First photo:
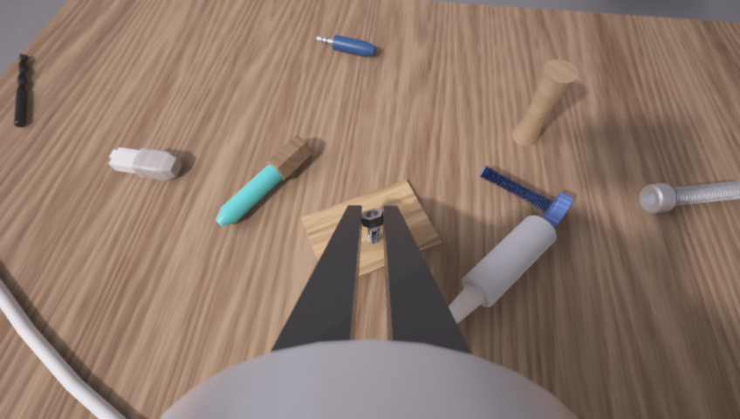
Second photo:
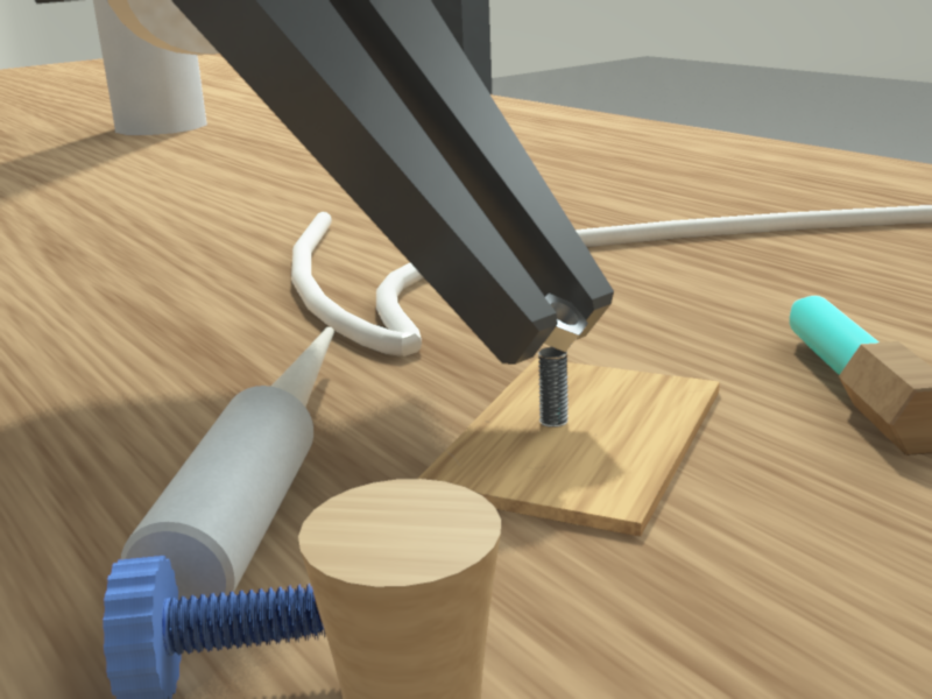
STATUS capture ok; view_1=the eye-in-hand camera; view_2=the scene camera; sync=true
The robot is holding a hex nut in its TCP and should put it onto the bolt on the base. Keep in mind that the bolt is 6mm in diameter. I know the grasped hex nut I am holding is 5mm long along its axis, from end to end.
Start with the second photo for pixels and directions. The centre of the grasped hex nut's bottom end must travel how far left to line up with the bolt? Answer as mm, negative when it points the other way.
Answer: -0.4
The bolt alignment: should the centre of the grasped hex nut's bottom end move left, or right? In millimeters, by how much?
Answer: Right, 0.4 mm
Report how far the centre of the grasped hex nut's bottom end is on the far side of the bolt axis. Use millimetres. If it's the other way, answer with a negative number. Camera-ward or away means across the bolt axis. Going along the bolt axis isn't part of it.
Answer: 0.5
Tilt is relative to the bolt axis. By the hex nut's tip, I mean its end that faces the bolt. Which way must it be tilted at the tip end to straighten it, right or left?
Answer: right
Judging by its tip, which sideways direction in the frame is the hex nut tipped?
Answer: Left
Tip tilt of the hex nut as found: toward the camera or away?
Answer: As found, the tip is tilted 16.3° away from the camera.
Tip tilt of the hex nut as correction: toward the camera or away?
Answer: As correction, the tip should be tilted 16.3° toward the camera.
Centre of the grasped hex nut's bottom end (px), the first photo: (373, 223)
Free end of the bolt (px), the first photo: (373, 225)
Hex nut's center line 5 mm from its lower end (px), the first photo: (371, 214)
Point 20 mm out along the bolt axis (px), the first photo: (374, 205)
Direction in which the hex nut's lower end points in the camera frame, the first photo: [0.18, 0.87, 0.46]
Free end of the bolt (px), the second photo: (552, 351)
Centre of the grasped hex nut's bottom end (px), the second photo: (550, 332)
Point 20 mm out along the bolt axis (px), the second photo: (551, 254)
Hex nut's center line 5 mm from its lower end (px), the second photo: (563, 314)
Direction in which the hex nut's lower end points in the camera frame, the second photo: [-0.46, 0.68, 0.57]
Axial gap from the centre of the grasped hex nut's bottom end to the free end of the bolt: 4.0 mm
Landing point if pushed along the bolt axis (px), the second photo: (550, 350)
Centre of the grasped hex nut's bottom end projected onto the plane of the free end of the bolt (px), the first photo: (373, 226)
